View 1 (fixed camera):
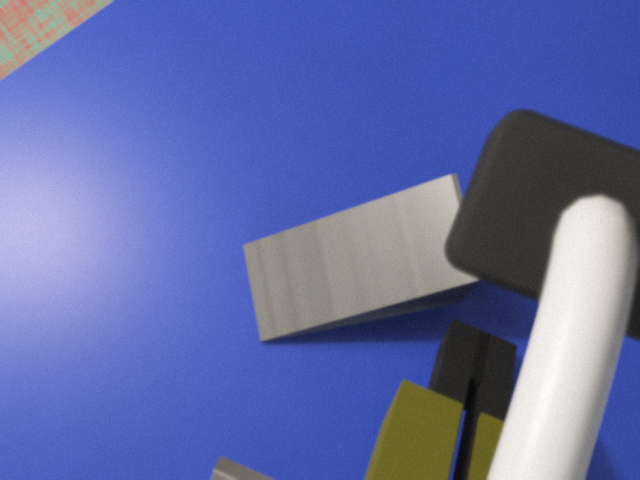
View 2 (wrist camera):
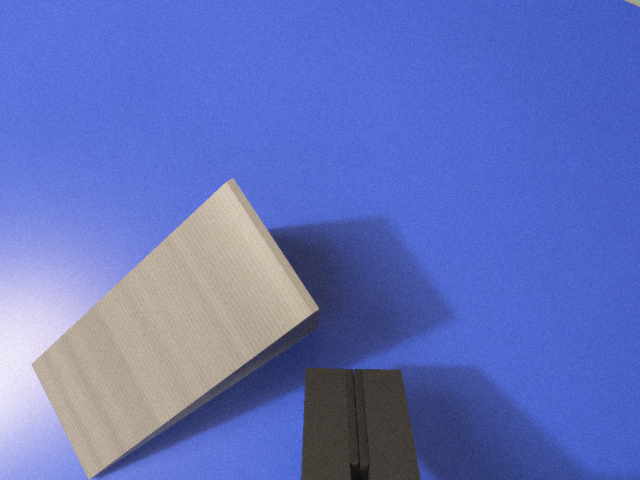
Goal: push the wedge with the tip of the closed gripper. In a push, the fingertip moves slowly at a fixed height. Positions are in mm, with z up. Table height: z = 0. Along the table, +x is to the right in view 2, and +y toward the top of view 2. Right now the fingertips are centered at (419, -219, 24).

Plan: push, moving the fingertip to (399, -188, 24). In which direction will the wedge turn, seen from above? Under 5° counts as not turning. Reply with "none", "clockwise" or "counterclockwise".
counterclockwise

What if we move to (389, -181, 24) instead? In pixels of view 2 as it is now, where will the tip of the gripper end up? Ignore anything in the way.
(243, 253)

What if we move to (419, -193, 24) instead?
(350, 293)

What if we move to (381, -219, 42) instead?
(192, 389)

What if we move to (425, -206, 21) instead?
(373, 341)

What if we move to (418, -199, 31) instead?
(350, 310)
